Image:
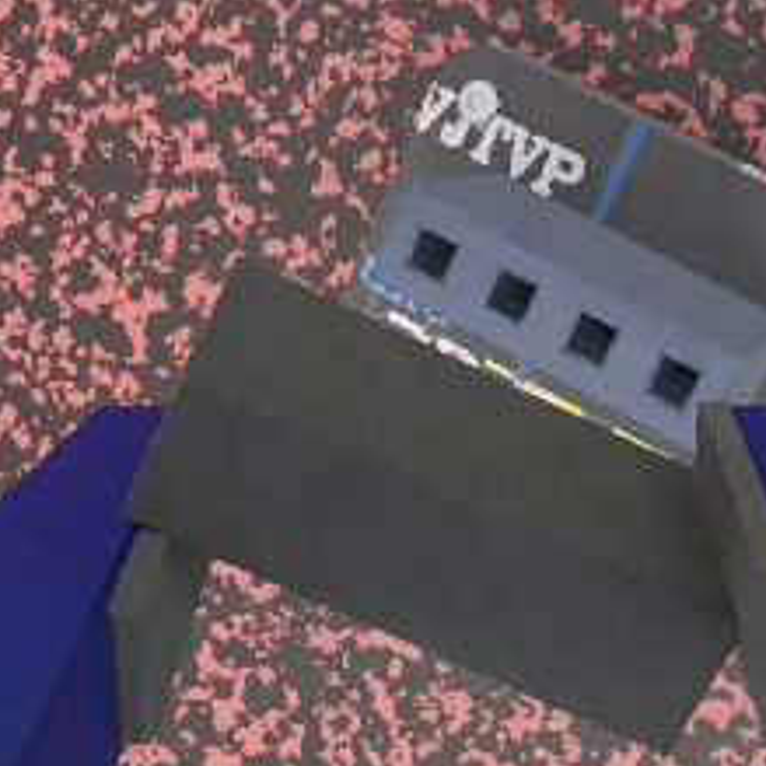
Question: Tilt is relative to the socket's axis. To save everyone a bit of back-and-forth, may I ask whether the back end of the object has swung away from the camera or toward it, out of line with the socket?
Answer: Toward

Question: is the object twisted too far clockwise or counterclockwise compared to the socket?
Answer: clockwise

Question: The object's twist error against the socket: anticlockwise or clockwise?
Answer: The twist error is clockwise.

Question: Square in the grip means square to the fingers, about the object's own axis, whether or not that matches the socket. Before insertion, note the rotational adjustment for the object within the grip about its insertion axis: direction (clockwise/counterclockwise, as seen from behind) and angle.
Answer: Counterclockwise, 26°

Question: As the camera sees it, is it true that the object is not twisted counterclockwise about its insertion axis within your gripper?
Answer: Yes

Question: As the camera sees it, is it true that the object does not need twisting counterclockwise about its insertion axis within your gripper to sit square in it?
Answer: No

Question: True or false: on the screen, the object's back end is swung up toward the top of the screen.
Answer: False

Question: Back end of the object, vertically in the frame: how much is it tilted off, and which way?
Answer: 16°, down
